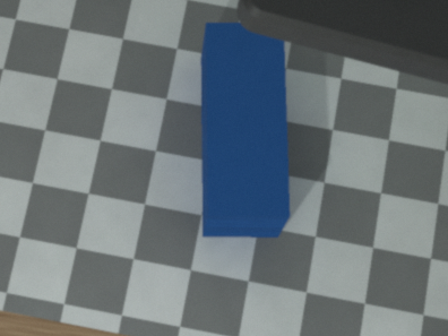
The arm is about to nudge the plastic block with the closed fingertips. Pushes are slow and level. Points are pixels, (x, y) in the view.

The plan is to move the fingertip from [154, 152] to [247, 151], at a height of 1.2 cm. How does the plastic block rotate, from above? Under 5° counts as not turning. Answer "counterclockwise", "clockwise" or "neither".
counterclockwise
